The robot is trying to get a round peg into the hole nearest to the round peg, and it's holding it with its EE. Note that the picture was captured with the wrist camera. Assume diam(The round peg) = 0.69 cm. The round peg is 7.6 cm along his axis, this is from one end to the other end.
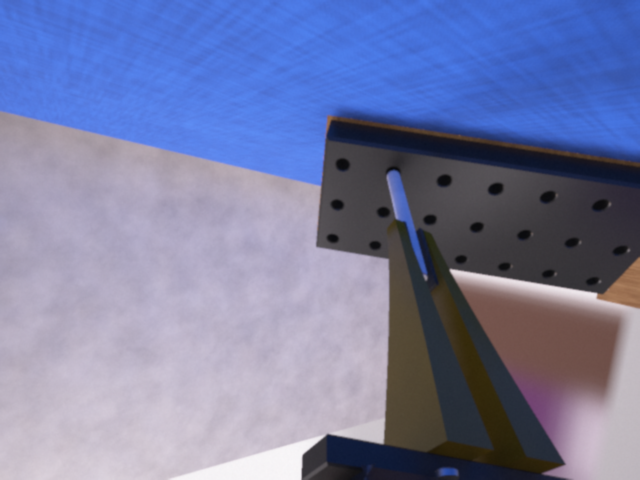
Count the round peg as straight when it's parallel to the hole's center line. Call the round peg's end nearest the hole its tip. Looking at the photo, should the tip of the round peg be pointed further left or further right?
It should be pointed further right.
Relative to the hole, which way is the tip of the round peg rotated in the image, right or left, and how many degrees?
Left, 9 degrees
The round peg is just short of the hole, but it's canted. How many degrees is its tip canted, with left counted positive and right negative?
+9°
